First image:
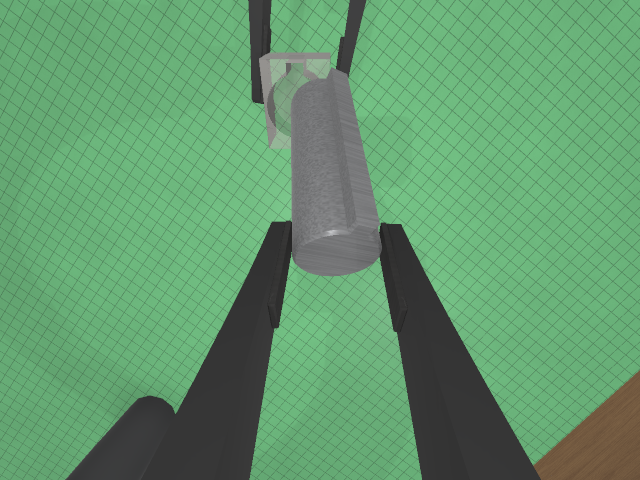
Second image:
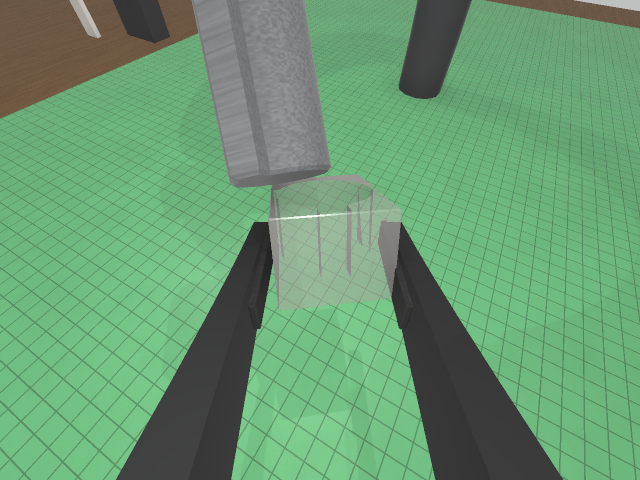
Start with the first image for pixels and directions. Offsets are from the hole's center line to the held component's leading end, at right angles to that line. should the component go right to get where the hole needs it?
no

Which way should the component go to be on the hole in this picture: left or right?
left

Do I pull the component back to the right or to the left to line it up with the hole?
left

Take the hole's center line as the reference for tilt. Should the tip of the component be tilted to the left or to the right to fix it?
The tip should be tilted to the right.

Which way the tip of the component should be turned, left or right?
It should be turned to the right.

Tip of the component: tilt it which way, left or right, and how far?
6° to the right

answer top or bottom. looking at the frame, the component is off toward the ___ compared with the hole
top

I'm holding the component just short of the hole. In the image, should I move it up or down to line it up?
down

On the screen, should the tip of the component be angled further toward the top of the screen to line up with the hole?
No

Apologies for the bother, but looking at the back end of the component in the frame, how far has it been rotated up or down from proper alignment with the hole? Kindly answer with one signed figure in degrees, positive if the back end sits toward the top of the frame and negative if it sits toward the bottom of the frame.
-18°

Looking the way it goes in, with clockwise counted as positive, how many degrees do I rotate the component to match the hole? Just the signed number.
-24
